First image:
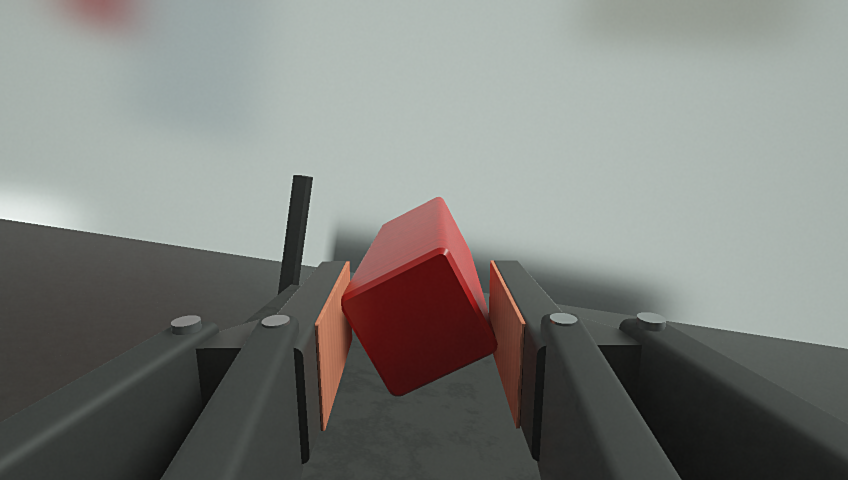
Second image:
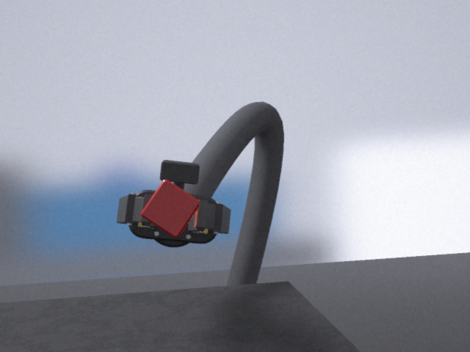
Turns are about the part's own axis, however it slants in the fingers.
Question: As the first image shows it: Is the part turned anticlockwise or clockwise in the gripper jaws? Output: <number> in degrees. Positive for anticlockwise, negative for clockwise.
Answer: 27

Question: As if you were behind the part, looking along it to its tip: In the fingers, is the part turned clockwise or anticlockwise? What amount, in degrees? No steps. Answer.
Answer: 27 degrees anticlockwise

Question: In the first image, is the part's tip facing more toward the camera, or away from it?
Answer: away
